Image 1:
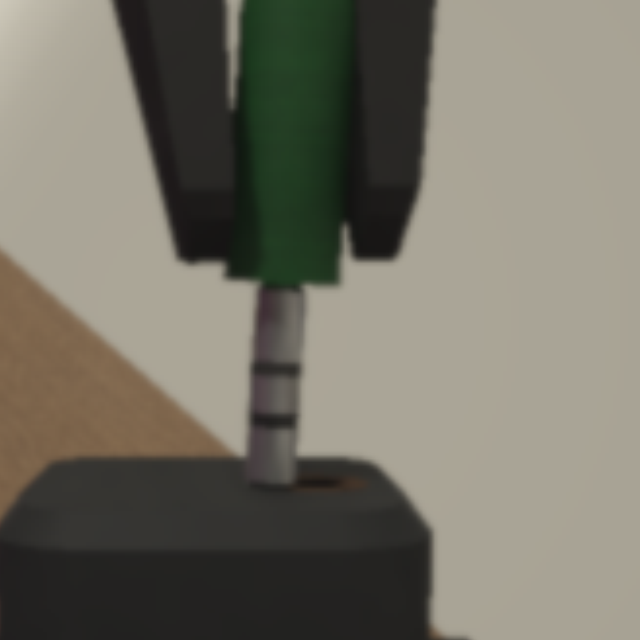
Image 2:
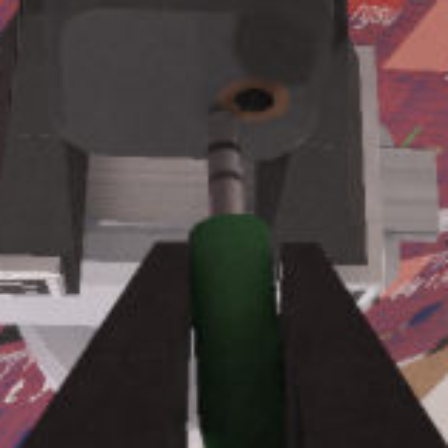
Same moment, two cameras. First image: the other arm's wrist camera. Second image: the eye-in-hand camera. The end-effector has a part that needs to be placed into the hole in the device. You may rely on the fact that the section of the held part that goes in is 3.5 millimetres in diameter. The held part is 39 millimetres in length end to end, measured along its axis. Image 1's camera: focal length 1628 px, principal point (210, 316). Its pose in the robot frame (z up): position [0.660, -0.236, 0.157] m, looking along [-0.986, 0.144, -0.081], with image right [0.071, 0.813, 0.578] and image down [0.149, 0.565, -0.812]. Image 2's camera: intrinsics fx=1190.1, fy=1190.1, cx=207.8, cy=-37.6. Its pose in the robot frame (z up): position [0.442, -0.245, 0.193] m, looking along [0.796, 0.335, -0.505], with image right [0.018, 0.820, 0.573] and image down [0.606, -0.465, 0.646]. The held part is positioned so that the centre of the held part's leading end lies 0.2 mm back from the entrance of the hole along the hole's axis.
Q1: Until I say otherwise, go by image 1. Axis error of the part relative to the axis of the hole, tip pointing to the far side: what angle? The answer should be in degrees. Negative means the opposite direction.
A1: 0
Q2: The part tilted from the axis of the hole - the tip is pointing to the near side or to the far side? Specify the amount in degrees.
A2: 0°
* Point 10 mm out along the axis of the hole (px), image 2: (256, 183)
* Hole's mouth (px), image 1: (315, 483)
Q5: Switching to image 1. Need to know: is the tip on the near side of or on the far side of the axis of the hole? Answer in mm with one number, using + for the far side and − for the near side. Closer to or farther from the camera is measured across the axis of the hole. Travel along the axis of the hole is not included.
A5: -3.0
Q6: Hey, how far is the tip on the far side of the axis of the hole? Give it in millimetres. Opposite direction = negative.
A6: -3.0
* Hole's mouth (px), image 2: (254, 100)
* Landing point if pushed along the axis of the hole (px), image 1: (269, 490)
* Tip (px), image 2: (220, 116)
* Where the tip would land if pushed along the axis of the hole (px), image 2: (220, 115)
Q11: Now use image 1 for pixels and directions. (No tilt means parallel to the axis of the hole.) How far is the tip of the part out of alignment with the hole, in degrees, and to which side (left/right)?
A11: 3 degrees, left
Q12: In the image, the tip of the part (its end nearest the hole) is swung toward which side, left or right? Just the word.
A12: left
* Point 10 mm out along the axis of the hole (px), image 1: (315, 341)
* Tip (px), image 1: (269, 486)
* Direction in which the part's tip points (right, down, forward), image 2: [-0.06, -0.73, 0.68]
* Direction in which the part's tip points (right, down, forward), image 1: [-0.06, 1.00, 0.05]
